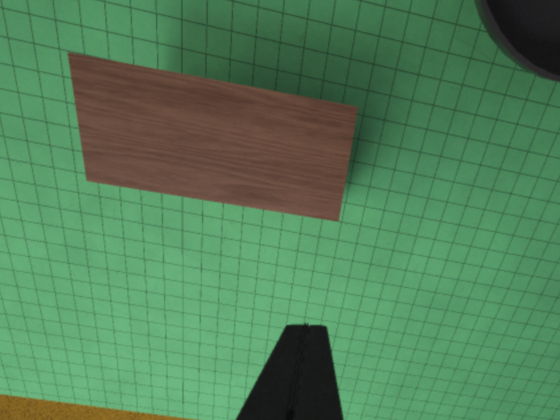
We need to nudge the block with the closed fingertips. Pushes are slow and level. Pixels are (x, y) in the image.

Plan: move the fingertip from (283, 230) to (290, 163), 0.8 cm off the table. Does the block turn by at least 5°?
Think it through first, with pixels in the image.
In the image, it goes mostly up.
The center of mass is at (240, 146). Projected to the push's height, it's at (253, 147).
The push's line passes right of the center of mass.
Pushing up, right of the center of mass, turns it counterclockwise.
Answer: Yes.
